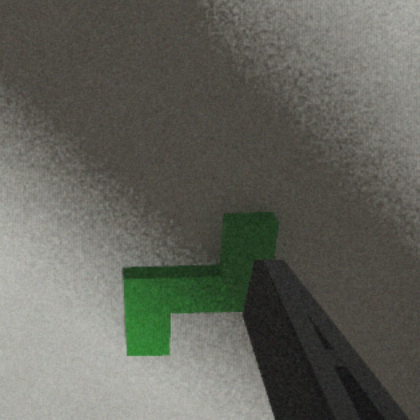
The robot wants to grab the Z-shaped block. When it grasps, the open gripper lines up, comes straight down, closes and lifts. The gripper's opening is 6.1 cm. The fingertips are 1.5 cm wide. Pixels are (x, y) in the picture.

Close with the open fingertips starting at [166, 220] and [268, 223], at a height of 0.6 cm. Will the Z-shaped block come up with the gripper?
No.
